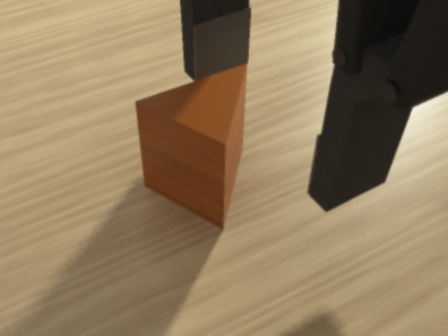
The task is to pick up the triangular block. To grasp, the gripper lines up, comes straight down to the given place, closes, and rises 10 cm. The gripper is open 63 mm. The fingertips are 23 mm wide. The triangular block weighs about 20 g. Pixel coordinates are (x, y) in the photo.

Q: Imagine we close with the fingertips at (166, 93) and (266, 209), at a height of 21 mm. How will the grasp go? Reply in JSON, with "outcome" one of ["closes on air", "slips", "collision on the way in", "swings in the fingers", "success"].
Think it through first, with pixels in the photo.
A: Way in: clear.
The fingers overlap it by 16 mm from their tips.
Width at the pads: 29 mm
Once gripped, the pads press on it head-on.
Weight: about 20 g
Center of mass: (203, 146), 3 mm horizontally from the middle of where it's gripped
The pads can hold that.
Answer: {"outcome": "success"}
